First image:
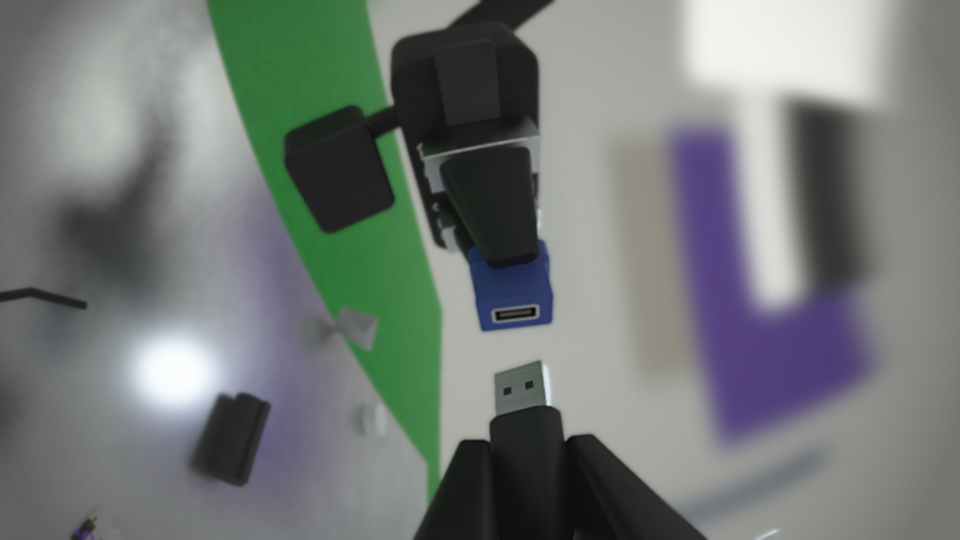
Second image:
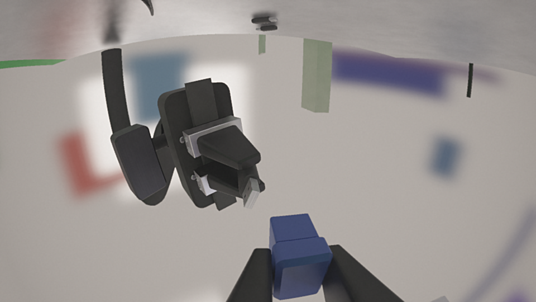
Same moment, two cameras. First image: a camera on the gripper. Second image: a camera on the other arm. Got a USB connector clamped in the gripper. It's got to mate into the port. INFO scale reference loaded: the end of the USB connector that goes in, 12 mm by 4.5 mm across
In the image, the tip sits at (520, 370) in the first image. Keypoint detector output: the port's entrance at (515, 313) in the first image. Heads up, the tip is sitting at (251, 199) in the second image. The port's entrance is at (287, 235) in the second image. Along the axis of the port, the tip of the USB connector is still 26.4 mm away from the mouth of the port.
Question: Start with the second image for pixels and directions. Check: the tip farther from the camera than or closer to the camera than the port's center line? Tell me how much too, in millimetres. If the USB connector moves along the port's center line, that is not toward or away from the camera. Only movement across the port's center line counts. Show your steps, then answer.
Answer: The second image: tip at (251, 199), port at (287, 235)
The first image: tip at (520, 370), port at (515, 313)
Let g be the gap along the axis, d the offset away from the second image's camera, and s the offset to the right in the second image
s ≈ -12.5 mm
In the second image it looks 22.6 mm out along the axis: 0.74 g - 0.67 d - 0.06 s = 22.6
In the first image it looks -0.6 mm across the axis (right is positive): 0.98 d - 0.21 s = -0.6
Solving: g = 26.5 mm, d = -3.3 mm
=> Closer, 3.3 mm
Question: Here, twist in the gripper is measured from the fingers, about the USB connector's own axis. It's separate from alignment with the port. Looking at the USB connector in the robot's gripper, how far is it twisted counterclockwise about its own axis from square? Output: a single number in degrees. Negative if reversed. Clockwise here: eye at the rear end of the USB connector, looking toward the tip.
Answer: 30
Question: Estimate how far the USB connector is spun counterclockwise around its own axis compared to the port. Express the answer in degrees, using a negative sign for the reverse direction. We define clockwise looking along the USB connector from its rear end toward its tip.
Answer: 23
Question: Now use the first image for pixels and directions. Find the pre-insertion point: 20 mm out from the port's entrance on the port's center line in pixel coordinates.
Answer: (523, 371)
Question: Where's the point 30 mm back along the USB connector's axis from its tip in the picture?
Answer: (530, 497)
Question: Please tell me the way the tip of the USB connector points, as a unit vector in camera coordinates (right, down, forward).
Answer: [-0.01, -0.69, 0.72]
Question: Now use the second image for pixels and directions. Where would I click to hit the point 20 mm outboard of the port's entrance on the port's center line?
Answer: (278, 207)
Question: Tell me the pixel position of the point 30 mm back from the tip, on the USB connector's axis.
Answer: (246, 171)
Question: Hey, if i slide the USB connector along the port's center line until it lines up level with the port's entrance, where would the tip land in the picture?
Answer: (256, 236)
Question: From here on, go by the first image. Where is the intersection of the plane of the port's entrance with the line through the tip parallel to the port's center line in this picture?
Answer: (509, 286)
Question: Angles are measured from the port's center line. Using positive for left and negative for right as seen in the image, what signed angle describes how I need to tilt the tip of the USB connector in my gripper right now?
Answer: 2°
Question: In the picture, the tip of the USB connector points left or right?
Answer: right
